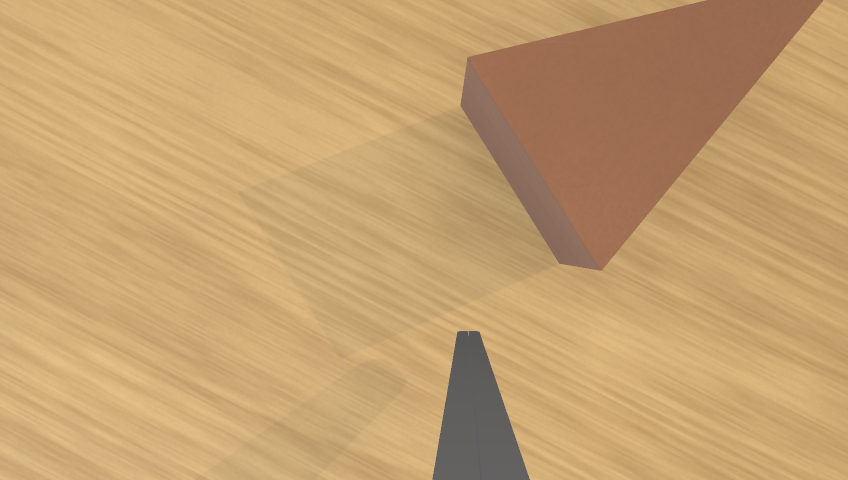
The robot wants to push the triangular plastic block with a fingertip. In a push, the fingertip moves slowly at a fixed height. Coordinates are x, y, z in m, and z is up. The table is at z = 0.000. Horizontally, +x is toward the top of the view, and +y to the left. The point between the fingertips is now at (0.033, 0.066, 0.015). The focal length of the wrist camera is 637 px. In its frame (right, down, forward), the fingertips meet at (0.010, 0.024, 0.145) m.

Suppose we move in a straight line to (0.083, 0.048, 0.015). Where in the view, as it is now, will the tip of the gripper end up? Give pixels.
(547, 123)

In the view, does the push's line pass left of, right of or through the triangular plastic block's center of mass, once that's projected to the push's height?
Left of it

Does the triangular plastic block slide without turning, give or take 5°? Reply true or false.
false
